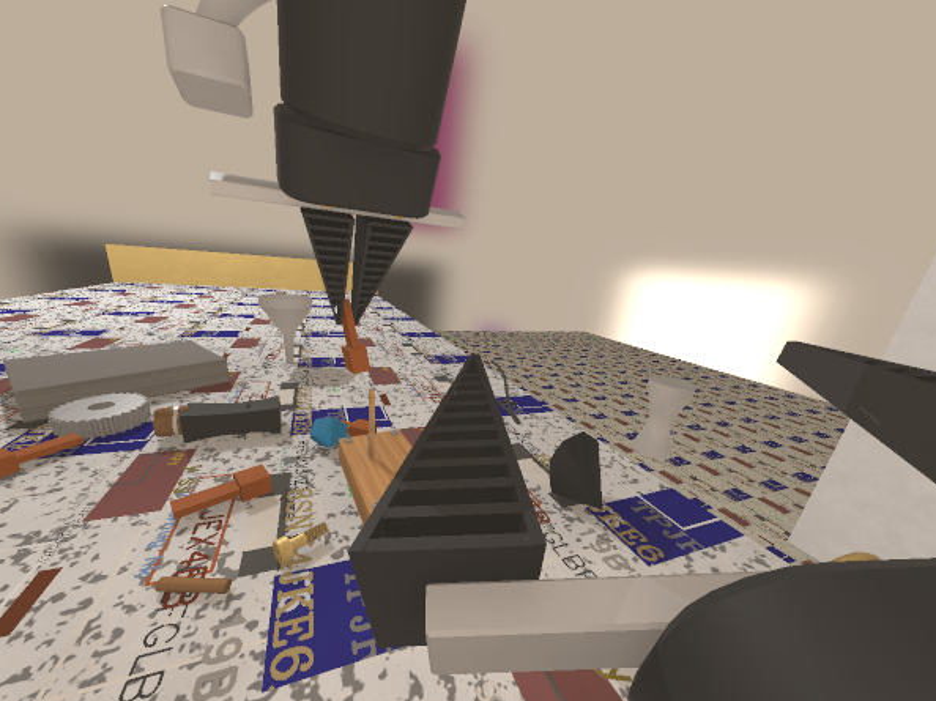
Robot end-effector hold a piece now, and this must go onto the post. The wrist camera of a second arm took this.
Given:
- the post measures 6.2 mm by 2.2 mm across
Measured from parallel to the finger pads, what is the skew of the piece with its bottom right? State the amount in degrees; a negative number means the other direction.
11

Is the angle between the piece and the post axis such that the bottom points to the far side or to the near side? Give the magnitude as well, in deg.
far side, 1 deg

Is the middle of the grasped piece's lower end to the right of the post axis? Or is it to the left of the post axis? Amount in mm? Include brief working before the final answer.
Bottom at (358,369), post at (371,390)
Gap along the axis ≈ 3.5 mm
Pushed straight on, it lands at (358,374)
Its miss has a component of 13.6 px left
Scale that way ≈ 1.62 px/mm
Offset = 13.6 / 1.62 = 8.4 mm
=> left, 8.4 mm

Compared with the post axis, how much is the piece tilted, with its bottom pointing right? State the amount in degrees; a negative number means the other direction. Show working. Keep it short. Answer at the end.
Bottom at (358,369)
30 mm back along its center line: (348,325)
If it were straight, that would be at (358,324)
The difference has a component of 9.6 px left
At about 1.62 px/mm, that's 9.6 / 1.62 = 5.9 mm
Its top leans asin(5.9 / 30) = 11° that way, so its bottom points right
=> 11

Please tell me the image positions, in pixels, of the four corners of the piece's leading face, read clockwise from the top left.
(345,369), (362,364), (371,369), (354,374)

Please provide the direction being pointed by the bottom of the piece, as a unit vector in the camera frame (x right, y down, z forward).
[0.11, 0.92, 0.38]

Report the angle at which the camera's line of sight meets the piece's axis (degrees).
72 deg
